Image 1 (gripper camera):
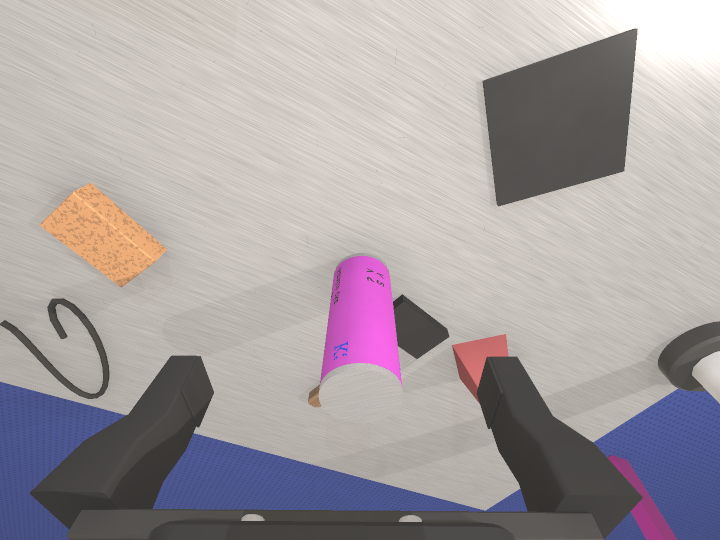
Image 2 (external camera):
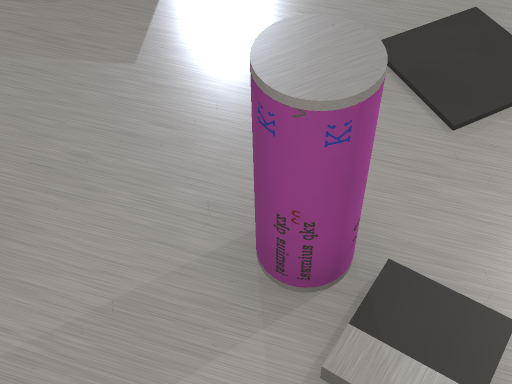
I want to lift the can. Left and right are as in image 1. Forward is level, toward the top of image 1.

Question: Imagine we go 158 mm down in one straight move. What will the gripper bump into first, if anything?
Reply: Nothing
